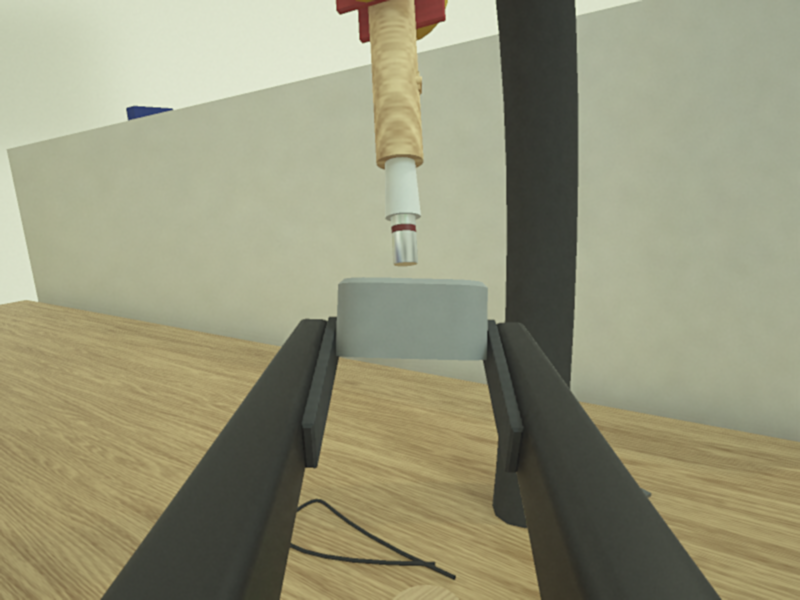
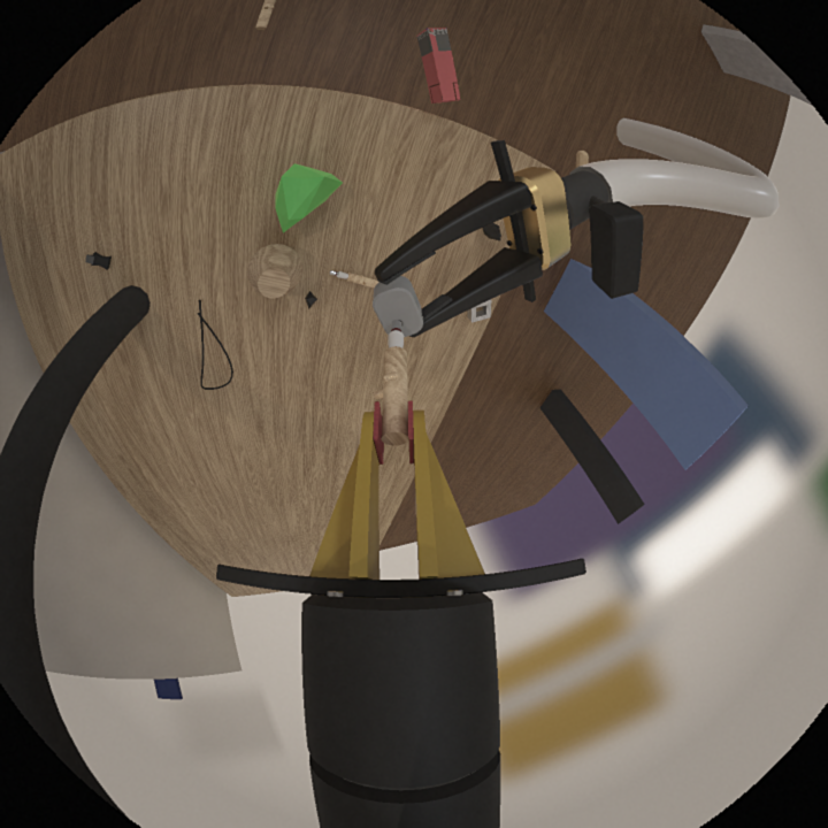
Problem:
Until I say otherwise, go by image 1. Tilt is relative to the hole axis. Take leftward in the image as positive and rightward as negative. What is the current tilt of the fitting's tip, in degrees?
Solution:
-5°
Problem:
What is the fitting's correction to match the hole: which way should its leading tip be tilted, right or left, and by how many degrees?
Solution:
Left, 5 degrees
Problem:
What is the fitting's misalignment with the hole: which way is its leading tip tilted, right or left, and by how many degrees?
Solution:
Right, 5 degrees
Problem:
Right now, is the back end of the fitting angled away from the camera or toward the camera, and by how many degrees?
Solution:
Away from the camera, 4 degrees
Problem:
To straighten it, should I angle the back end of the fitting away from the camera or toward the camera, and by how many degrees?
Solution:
Toward the camera, 4 degrees
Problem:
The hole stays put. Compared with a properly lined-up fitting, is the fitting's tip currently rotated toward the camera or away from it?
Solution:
The tip is rotated 4° toward the camera.
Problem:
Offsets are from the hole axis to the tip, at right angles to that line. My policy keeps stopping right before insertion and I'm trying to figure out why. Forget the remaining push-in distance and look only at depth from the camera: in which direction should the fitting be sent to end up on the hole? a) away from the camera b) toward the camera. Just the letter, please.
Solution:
a
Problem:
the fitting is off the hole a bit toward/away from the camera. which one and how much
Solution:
toward, 1 mm
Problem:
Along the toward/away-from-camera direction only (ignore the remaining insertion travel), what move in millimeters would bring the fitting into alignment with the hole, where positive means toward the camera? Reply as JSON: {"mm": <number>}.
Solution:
{"mm": -1}
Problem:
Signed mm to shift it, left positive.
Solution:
4 mm
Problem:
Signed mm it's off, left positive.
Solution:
-4 mm
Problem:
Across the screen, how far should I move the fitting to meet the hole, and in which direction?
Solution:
4 mm to the left
